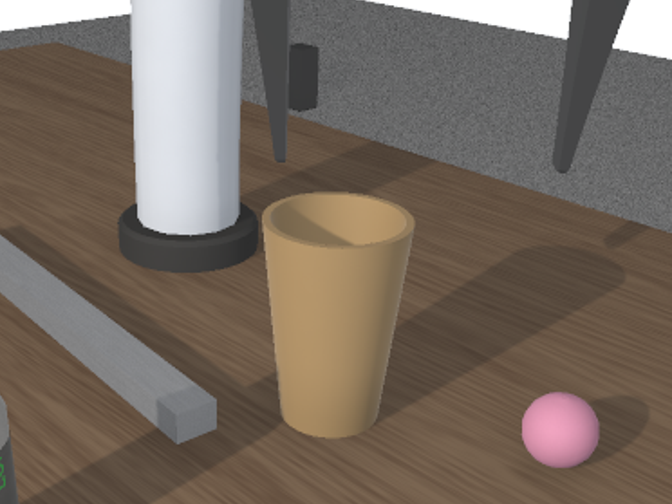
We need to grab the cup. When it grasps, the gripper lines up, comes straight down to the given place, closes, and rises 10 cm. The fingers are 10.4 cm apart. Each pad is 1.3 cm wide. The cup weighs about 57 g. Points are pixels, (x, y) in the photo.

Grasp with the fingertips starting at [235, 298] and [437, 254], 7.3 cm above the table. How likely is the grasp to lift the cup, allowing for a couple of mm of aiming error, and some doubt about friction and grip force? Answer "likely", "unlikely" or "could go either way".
likely
